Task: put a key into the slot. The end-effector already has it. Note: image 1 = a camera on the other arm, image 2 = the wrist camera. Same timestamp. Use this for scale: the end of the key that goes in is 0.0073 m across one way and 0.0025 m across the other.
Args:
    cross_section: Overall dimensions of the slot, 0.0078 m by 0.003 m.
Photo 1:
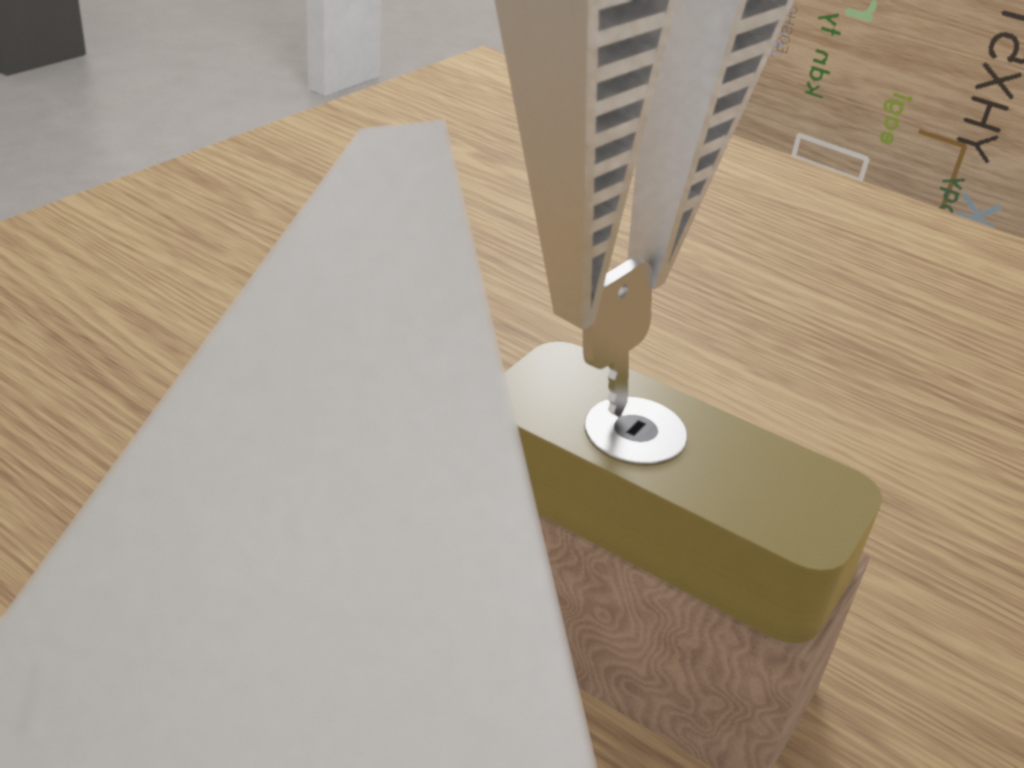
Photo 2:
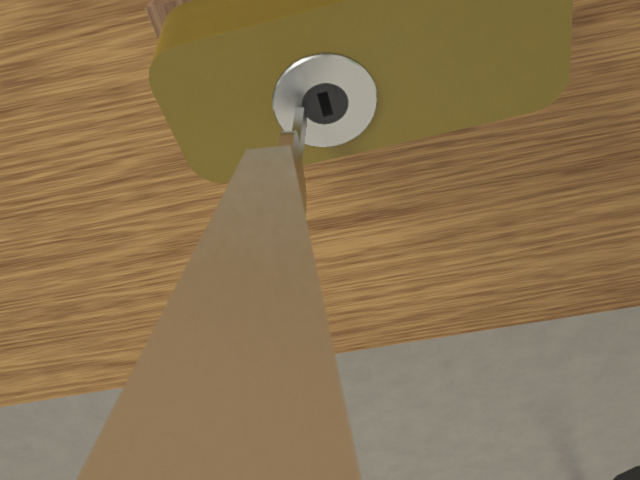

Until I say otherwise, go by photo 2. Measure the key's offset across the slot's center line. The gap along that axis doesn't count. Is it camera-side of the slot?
No.

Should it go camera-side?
Yes.

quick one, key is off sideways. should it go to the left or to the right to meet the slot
to the right

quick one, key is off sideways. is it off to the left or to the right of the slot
to the left

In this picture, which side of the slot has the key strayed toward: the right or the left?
It has strayed toward the left.

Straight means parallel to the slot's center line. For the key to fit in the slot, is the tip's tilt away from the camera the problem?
No

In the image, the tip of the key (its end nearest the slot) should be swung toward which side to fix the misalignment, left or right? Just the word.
left

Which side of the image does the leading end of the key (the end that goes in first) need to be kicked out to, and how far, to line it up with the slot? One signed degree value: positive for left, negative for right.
7°

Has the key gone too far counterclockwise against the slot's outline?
No

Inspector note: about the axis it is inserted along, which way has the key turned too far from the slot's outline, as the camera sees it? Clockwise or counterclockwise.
clockwise
